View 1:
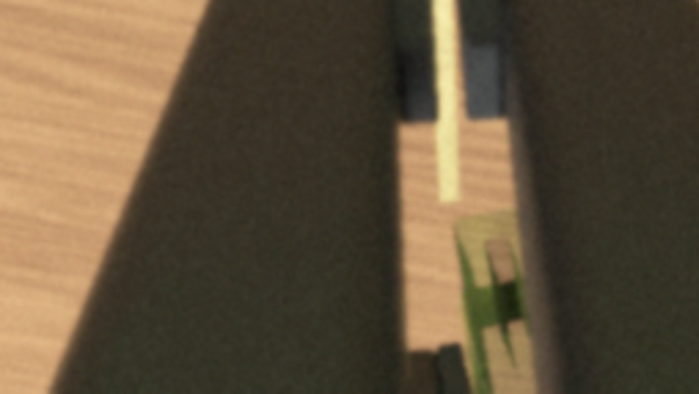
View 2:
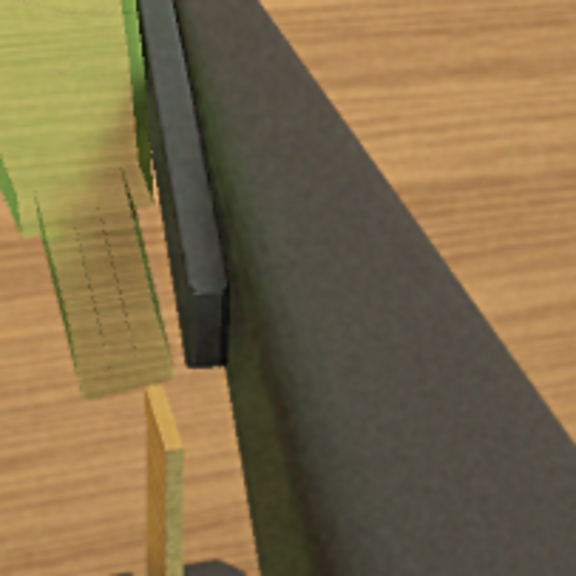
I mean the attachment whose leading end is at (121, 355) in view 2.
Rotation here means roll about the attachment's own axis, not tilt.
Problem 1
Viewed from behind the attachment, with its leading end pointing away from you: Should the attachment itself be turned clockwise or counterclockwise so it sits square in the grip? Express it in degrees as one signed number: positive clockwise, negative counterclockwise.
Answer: 2
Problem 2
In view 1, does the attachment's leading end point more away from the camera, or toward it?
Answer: Toward
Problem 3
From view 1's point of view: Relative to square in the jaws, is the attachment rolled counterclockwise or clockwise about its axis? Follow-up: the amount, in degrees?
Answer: Clockwise, 2 degrees
